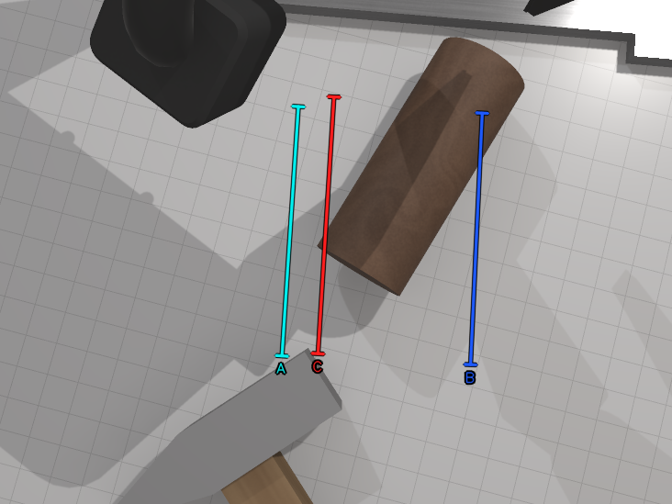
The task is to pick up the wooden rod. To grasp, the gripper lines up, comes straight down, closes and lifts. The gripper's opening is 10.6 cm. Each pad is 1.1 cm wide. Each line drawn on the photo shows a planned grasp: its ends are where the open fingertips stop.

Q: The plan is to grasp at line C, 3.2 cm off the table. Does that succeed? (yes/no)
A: no
